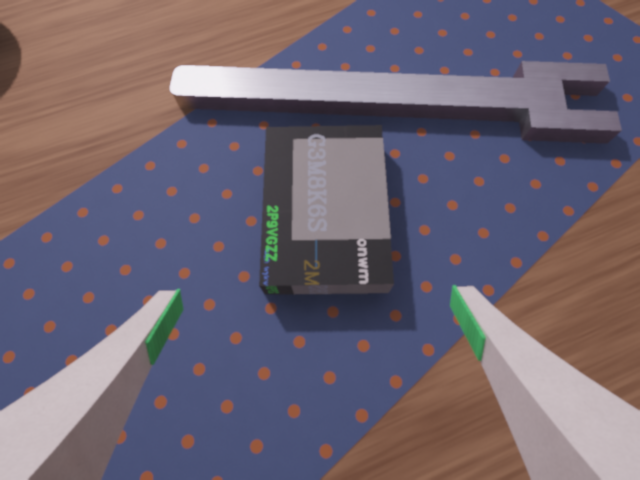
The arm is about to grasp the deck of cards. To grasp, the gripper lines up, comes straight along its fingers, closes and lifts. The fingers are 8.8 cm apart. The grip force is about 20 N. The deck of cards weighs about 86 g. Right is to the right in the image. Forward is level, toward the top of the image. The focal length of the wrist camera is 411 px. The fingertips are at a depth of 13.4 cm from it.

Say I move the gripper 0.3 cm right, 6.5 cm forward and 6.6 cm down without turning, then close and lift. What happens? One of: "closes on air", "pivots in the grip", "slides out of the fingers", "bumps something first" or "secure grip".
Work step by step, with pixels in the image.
Open fingertips: [243, 207] and [408, 204]
Their height above the table: 1.1 cm
Way in: clear.
The fingers overlap it by 1.3 cm from their tips.
Width at the pads: 6.4 cm
Once gripped, the pads press on it head-on.
Weight: about 86 g
Center of mass: [325, 207]
The pads can hold that.
Answer: secure grip

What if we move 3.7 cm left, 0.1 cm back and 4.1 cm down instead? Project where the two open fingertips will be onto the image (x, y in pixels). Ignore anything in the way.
[126, 323] and [335, 320]

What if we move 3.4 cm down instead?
[209, 317] and [426, 314]
